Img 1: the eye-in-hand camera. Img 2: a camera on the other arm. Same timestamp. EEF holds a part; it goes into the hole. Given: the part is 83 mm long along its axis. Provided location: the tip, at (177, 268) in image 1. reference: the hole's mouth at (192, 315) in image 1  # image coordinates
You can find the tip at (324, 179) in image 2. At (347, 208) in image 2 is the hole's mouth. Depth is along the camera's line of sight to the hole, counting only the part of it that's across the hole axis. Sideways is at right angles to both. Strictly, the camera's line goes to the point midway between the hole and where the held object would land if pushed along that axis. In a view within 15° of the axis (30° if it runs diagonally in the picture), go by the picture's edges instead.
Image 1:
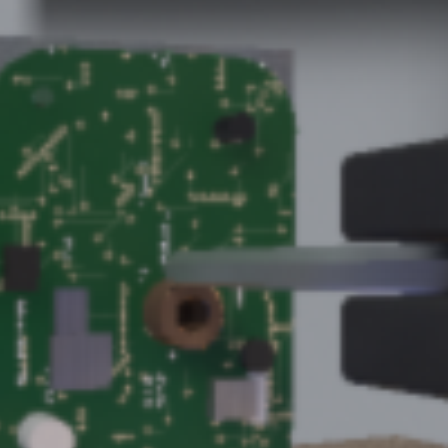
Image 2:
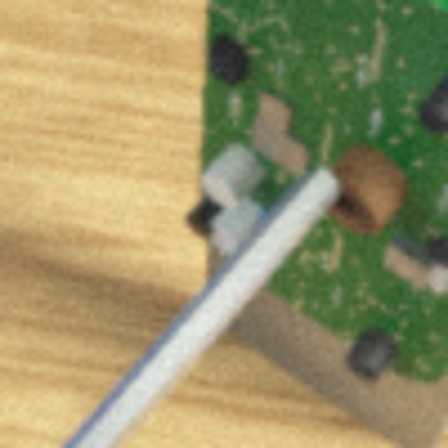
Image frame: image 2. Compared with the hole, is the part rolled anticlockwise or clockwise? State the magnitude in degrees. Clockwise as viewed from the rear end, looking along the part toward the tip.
Unclear from this view: probably between 1.0° anticlockwise and 31.0° anticlockwise. I'd look again from closer, or from another side.
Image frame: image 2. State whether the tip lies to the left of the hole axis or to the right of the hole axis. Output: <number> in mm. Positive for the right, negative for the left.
-5
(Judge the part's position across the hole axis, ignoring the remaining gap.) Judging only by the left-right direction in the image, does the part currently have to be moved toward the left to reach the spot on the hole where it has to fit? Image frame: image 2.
No
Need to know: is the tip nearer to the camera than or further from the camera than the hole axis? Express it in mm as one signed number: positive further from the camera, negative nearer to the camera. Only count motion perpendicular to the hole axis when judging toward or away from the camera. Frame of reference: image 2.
-6
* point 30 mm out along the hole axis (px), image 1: (275, 329)
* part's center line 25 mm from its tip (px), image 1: (243, 268)
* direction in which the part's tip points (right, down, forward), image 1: [-0.27, 0.00, 0.96]
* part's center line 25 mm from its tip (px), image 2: (218, 302)
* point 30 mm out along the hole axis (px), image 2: (224, 358)
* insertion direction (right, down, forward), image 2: [0.58, -0.65, 0.50]
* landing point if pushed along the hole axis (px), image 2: (332, 169)
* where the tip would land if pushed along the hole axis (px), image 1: (172, 268)
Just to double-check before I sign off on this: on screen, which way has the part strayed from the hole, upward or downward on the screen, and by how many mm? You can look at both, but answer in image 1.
Upward, 7 mm
